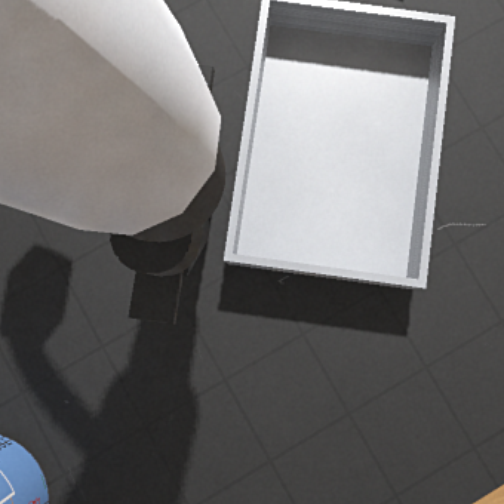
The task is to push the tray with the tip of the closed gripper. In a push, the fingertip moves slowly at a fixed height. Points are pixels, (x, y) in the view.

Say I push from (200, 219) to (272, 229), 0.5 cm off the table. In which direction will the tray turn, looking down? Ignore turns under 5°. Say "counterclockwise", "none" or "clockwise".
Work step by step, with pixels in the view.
In the view, it goes mostly right.
The center of mass is at (337, 146).
The push's line passes below the center of mass.
Pushing right, below the center of mass, turns it counterclockwise.
Answer: counterclockwise
